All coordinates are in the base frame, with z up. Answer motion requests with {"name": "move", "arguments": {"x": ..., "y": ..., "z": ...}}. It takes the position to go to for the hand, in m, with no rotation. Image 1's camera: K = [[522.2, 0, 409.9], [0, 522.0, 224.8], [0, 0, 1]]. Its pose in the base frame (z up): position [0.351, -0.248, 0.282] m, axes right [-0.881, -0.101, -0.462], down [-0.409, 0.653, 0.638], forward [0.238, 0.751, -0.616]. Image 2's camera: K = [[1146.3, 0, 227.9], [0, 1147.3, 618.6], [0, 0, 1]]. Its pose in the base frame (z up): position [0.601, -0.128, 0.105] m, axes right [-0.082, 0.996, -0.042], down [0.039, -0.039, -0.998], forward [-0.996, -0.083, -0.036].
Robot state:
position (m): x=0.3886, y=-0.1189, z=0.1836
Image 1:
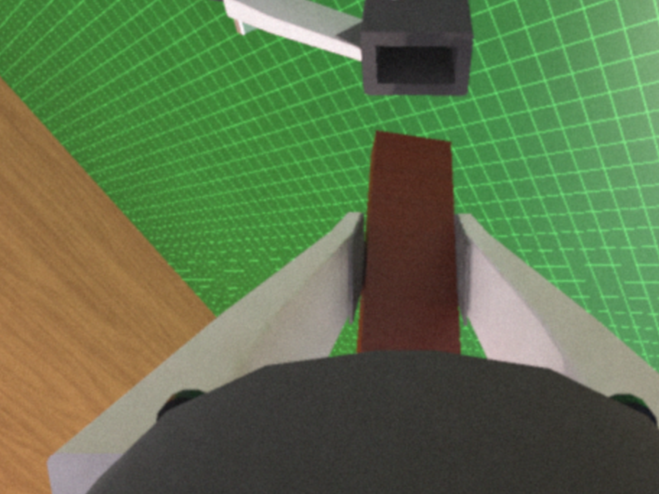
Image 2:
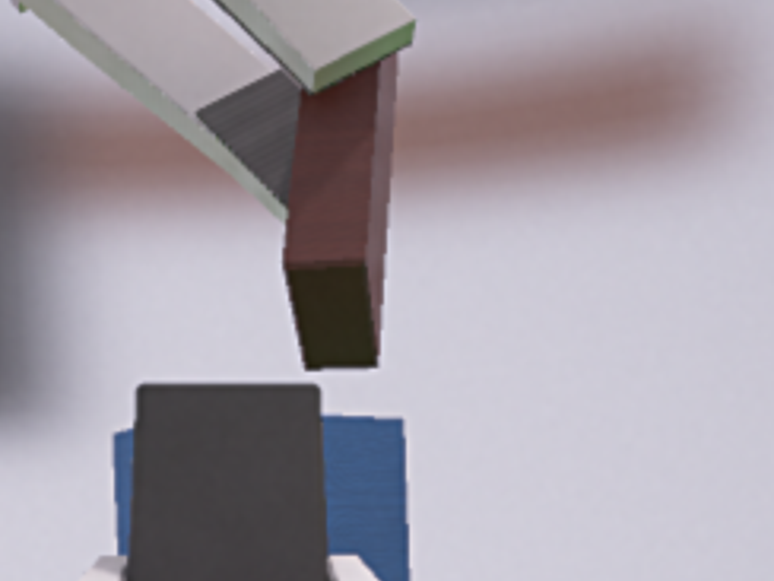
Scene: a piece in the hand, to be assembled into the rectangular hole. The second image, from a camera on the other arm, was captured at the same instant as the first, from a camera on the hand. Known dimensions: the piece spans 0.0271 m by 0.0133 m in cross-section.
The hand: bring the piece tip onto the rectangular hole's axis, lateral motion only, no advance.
{"name": "move", "arguments": {"x": 0.3884, "y": -0.1363, "z": 0.1835}}
